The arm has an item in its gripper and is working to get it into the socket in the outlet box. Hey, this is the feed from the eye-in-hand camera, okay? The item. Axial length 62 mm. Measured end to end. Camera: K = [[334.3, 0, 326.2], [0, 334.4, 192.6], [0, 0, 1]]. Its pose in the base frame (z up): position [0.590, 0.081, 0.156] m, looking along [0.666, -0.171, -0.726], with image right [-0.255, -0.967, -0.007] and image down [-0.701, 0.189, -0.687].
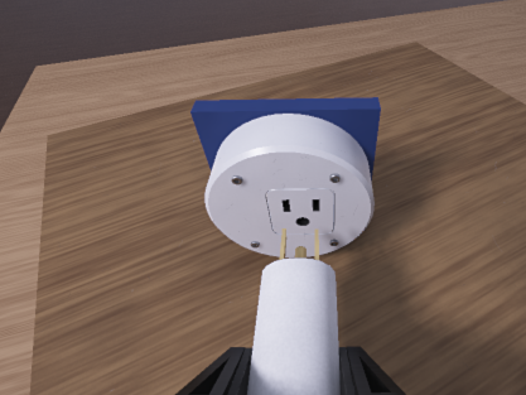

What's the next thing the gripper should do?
Turn the item 3° counterclockwise, as seen from its back end. Then guide it straight in.
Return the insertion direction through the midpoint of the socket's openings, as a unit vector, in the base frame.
[0.97, -0.24, 0.00]
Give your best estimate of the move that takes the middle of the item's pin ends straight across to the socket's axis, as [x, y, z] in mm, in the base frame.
[0.0, 0.0, -0.2]
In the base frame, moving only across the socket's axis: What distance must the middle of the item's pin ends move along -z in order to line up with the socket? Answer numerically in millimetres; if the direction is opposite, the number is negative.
+0.2
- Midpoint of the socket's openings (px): (301, 213)
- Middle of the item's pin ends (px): (300, 240)
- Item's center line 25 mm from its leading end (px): (298, 298)
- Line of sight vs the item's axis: 55°
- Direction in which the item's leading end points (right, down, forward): [-0.02, -0.73, 0.69]
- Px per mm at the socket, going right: 2.3
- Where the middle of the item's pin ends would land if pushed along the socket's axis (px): (301, 213)
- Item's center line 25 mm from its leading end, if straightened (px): (298, 298)
